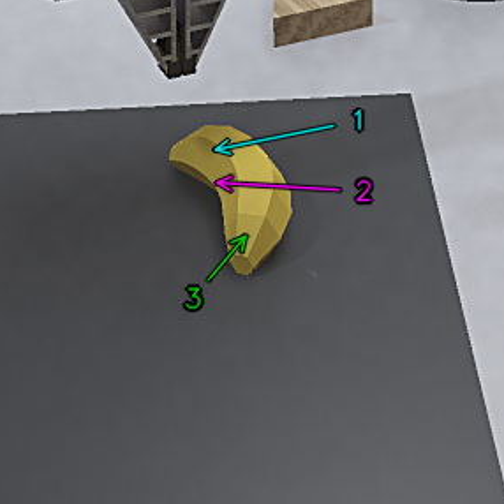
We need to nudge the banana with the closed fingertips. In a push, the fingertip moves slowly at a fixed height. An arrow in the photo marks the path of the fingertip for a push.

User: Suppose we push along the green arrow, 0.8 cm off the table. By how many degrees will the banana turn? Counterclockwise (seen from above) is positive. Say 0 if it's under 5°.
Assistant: 16
